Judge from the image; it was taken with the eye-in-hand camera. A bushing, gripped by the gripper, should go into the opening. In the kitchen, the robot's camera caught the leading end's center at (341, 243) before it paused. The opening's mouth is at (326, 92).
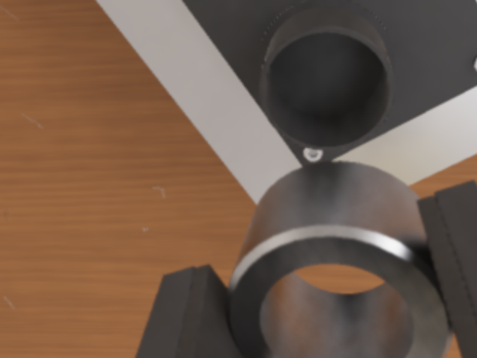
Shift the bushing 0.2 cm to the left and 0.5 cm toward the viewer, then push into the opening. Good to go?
No. Tilt the bushing's rear end 4° to the right and 3° away from the viewer, pivoting on its leading end. Then make that move, and guide it straight in.
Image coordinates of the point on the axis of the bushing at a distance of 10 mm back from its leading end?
(338, 290)
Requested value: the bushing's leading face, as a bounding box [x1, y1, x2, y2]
[250, 161, 436, 316]
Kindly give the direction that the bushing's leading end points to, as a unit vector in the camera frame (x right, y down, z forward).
[0.13, -0.34, 0.93]
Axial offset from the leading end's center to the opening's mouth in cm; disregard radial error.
4.5 cm
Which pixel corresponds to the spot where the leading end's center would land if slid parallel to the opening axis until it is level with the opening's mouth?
(335, 111)
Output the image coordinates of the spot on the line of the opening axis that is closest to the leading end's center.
(327, 217)
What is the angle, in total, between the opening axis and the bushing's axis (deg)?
5
